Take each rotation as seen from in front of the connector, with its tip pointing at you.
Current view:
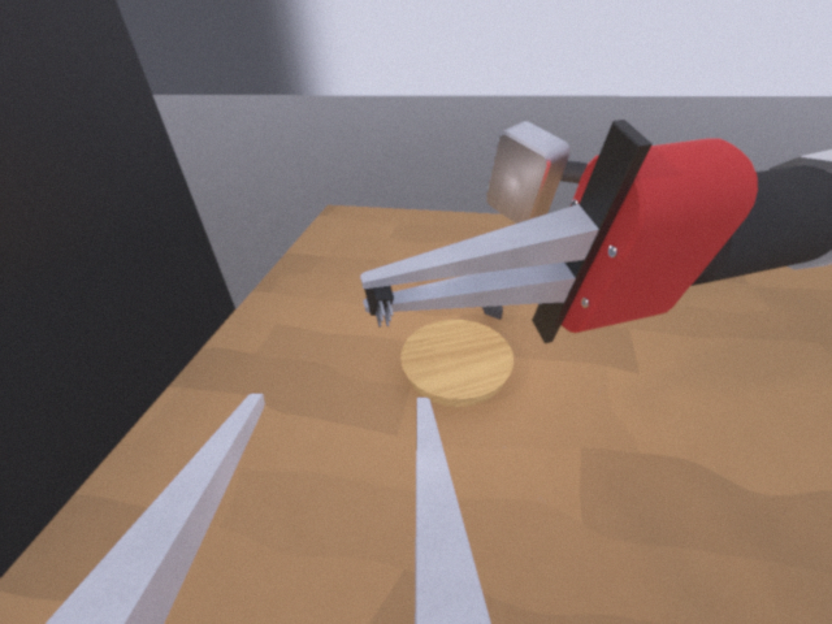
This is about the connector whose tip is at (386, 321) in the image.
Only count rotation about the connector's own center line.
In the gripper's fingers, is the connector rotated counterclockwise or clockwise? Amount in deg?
clockwise, 14°

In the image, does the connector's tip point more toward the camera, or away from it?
toward

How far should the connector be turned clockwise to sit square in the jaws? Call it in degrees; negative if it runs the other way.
-14
